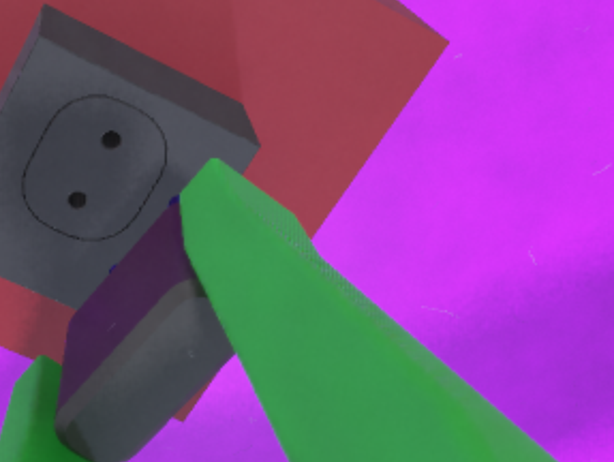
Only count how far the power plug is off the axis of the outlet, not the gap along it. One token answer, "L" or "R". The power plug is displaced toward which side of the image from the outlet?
R
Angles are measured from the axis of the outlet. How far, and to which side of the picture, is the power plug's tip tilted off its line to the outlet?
3° to the right
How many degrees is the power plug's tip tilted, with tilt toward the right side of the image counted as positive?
3°
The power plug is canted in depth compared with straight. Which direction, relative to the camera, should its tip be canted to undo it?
Toward the camera
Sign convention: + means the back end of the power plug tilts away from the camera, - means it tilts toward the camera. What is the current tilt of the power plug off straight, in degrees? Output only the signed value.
-2
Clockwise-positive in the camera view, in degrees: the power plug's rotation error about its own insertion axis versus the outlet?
9°
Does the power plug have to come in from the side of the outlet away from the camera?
No
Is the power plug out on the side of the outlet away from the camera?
No
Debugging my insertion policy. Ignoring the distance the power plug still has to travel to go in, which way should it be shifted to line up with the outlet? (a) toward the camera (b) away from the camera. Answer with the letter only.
b
